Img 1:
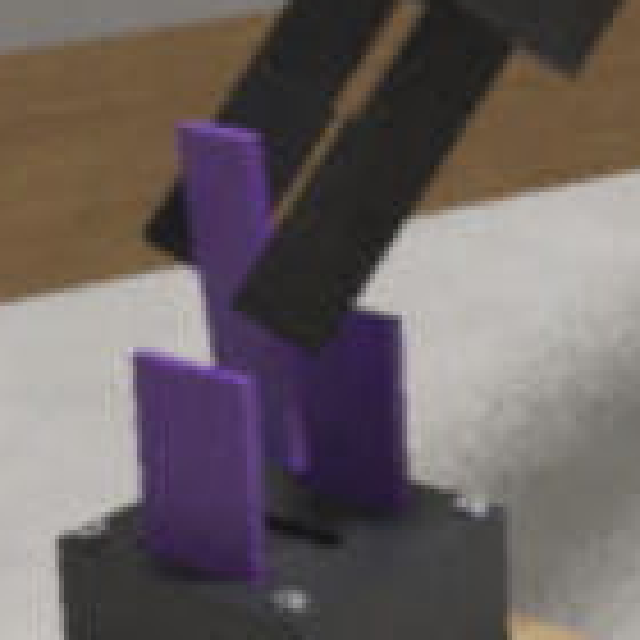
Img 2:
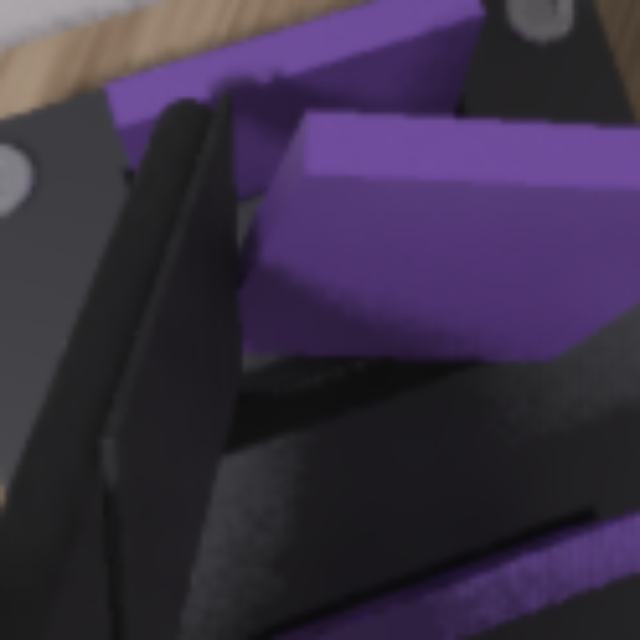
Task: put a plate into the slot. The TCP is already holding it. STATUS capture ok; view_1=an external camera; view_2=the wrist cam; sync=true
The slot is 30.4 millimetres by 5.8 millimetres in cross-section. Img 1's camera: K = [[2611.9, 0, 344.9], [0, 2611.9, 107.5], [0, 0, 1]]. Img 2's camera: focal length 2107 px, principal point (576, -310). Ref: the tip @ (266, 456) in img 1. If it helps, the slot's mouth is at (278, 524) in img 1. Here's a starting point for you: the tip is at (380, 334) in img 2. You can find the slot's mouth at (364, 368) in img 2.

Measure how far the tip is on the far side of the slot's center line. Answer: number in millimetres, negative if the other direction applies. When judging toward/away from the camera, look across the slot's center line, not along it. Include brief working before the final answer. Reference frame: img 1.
Tip at (266, 456), slot at (278, 524)
Gap along the axis ≈ 13.6 mm
Pushed straight in, it lands at (270, 524)
Its miss has a component of 0.5 px farther from the camera
Scale that way ≈ 2.11 px/mm
Offset = 0.5 / 2.11 = 0.2 mm
Answer: 0.2
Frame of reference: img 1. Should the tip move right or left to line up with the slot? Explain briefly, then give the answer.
Tip at (266, 456), slot at (278, 524)
Gap along the axis ≈ 13.6 mm
Pushed straight in, it lands at (270, 524)
Its miss has a component of 8.4 px left
Scale that way ≈ 5.3 px/mm
Offset = 8.4 / 5.3 = 1.6 mm
Answer: Right
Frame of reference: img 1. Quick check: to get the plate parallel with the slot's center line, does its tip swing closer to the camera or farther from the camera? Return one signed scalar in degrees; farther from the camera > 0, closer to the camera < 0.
5
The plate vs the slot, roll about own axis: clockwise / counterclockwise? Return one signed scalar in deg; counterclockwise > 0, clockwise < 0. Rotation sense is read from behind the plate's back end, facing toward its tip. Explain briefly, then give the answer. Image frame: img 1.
Across its tip, its midline runs from (258, 459) to (274, 454)
Matched to the slot, that would run from (260, 459) to (273, 453)
So it's rolled about 19° clockwise
Answer: -19
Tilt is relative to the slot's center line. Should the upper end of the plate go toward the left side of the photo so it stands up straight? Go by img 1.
No
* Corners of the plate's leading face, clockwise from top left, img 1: (225, 445), (241, 440), (309, 468), (292, 474)
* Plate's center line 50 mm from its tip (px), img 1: (226, 198)
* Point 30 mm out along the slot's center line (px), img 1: (270, 374)
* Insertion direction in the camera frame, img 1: [0.04, 0.97, 0.25]
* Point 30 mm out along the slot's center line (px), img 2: (375, 327)
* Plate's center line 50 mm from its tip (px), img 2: (509, 203)
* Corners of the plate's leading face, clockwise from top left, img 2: (208, 307), (548, 318), (548, 362), (205, 352)
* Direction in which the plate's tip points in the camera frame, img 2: [-0.24, 0.43, 0.87]
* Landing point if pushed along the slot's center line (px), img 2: (375, 352)
